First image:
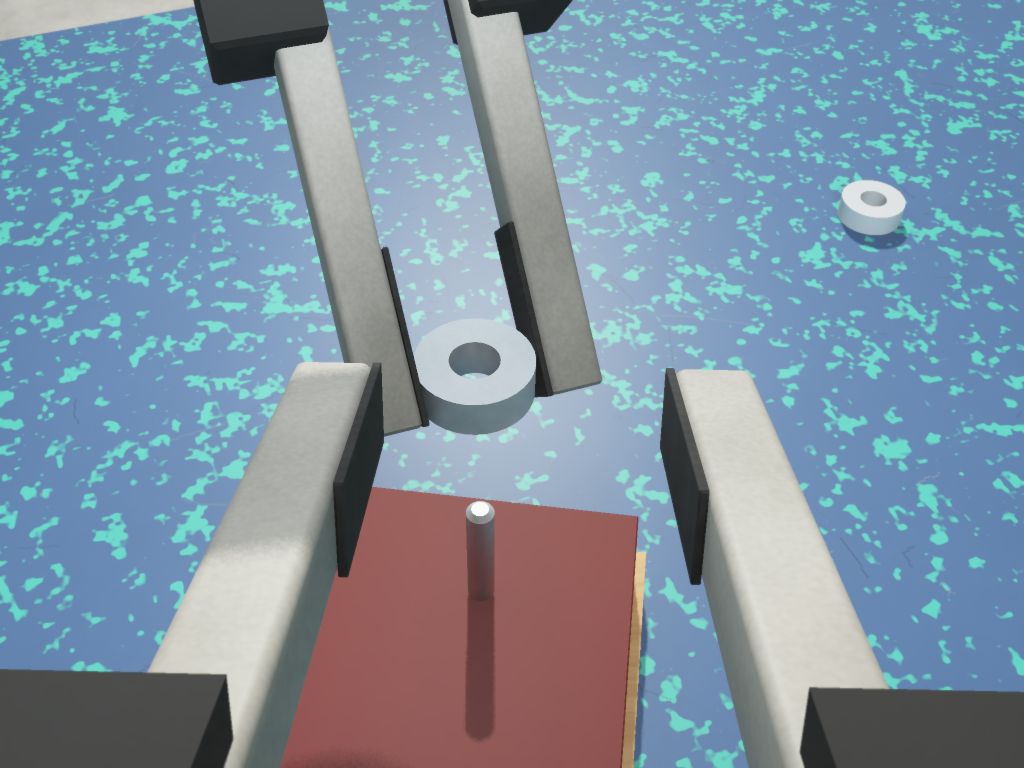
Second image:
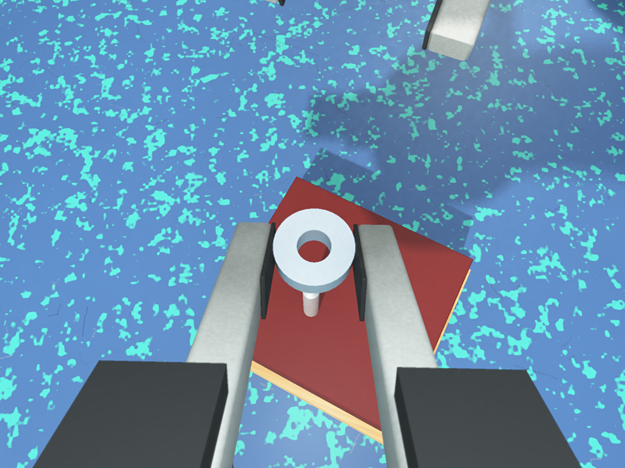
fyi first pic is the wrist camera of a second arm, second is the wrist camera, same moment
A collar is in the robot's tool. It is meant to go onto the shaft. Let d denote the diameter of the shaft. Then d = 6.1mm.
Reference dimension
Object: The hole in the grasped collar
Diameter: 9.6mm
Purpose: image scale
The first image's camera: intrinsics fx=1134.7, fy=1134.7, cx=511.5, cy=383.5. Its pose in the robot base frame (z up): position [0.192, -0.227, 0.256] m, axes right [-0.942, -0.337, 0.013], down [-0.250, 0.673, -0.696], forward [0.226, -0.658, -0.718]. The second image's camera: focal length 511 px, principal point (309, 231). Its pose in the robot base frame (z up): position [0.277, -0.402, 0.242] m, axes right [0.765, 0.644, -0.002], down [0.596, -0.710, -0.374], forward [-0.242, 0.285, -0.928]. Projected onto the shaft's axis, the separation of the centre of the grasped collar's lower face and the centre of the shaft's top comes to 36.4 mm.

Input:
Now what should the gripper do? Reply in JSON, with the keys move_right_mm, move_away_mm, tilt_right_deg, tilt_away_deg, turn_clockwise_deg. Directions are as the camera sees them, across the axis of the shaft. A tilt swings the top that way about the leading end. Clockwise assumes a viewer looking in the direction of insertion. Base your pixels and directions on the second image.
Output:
{"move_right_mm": -0.7, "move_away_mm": 0.0, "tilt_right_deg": 0, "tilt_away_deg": 0, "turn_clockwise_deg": 0}
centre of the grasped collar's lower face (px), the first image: (475, 391)
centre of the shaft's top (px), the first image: (480, 509)
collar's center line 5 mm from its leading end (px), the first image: (474, 372)
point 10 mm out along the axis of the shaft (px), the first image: (479, 479)
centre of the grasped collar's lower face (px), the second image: (313, 255)
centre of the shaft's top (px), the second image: (311, 289)
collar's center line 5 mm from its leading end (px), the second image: (314, 249)
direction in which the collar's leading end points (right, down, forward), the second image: [0.00, 0.37, 0.93]
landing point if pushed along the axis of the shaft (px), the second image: (313, 289)
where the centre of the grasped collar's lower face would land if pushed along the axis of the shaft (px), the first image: (476, 510)
